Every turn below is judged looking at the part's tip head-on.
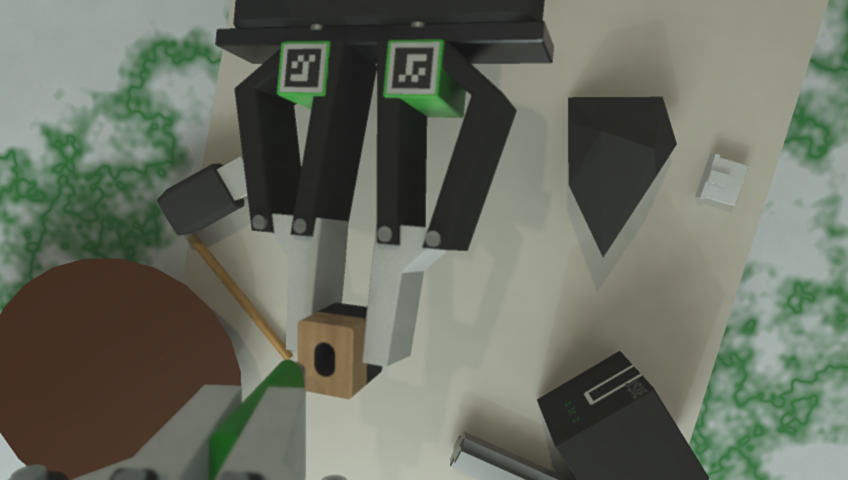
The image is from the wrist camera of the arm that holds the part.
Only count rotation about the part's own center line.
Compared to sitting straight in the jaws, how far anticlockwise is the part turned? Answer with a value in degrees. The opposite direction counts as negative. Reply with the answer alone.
0
